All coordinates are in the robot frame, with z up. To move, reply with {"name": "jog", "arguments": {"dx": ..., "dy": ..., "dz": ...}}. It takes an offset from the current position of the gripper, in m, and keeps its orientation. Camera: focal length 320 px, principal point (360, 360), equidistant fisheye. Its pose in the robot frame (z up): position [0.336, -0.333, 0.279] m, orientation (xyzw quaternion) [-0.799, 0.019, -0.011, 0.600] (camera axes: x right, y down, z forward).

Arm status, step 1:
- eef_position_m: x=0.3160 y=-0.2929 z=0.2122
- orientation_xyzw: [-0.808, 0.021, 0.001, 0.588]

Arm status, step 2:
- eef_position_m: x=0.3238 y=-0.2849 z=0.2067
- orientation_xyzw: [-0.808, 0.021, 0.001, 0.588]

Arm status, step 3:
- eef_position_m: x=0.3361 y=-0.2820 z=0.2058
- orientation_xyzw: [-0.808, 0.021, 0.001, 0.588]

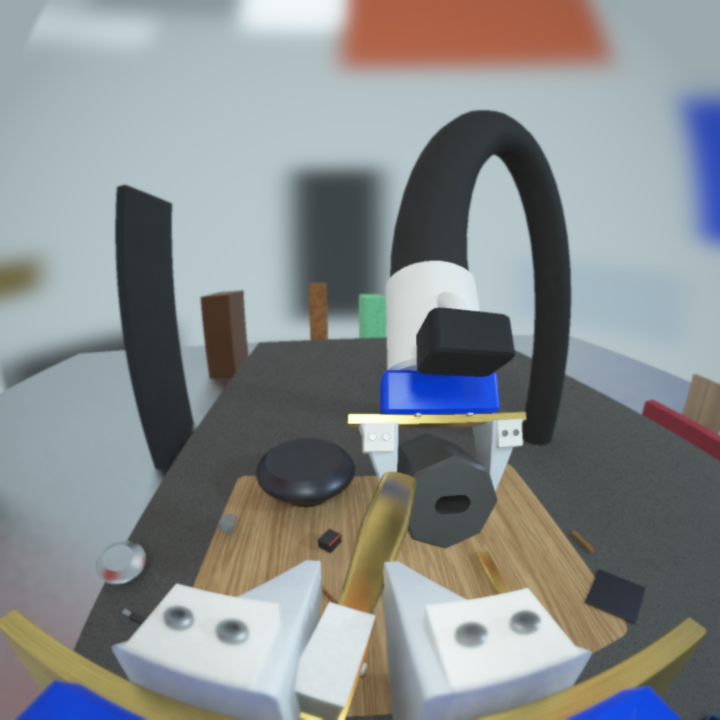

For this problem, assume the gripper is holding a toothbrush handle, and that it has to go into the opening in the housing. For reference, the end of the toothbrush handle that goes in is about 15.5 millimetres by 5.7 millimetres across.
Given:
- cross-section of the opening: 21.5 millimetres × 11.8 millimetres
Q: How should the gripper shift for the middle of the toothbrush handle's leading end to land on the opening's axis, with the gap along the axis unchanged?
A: {"name": "jog", "arguments": {"dx": 0.0346, "dy": -0.0100, "dz": -0.0282}}
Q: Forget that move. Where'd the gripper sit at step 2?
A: x=0.3238 y=-0.2849 z=0.2067
